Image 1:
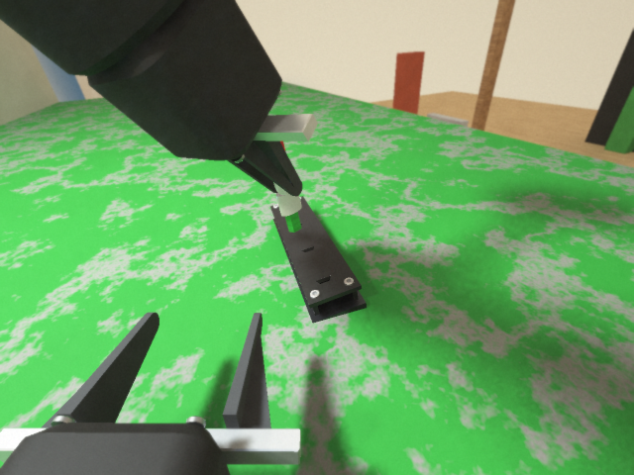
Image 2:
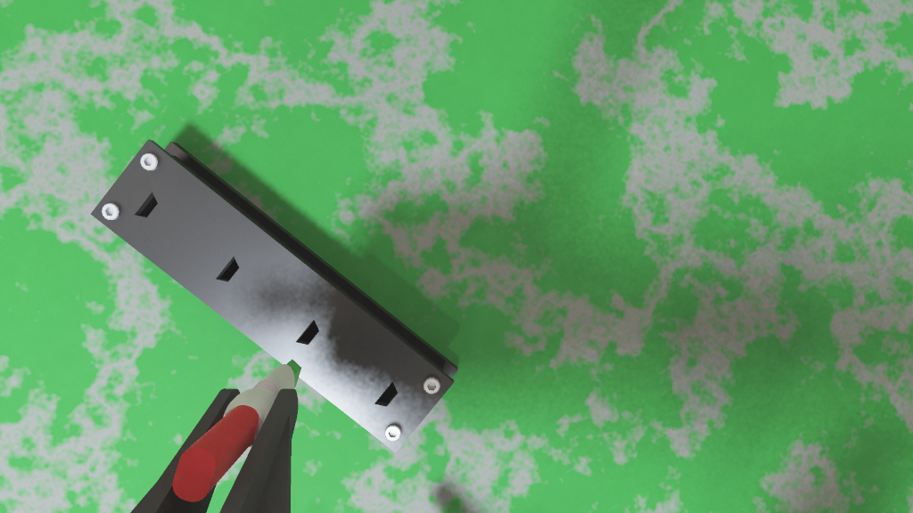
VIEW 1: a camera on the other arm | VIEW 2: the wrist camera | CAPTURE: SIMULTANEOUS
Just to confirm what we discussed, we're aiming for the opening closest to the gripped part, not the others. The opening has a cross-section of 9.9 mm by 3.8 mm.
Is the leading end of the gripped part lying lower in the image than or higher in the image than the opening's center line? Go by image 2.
lower
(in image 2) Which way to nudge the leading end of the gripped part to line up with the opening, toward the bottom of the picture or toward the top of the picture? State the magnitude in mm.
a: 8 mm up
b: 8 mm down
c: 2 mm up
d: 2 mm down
a
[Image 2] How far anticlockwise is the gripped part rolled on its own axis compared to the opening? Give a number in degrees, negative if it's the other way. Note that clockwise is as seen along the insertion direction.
21
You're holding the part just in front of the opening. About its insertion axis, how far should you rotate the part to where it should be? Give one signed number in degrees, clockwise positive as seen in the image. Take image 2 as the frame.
+21°
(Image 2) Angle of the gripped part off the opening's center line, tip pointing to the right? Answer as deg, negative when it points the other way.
-1
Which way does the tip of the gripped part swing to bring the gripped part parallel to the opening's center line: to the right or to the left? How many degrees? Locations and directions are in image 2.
1° right
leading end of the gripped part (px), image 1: (296, 229)
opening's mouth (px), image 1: (308, 249)
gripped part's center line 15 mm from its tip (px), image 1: (291, 209)
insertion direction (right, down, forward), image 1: [0.19, 0.80, 0.57]
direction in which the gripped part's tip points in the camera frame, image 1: [0.17, 0.80, 0.58]
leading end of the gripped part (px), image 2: (293, 374)
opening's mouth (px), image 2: (309, 334)
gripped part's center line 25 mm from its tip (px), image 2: (265, 402)
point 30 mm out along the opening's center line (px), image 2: (280, 356)
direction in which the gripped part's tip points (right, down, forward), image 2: [-0.03, -0.06, 1.00]
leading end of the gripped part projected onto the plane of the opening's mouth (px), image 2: (313, 355)
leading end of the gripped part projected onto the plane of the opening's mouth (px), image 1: (304, 256)
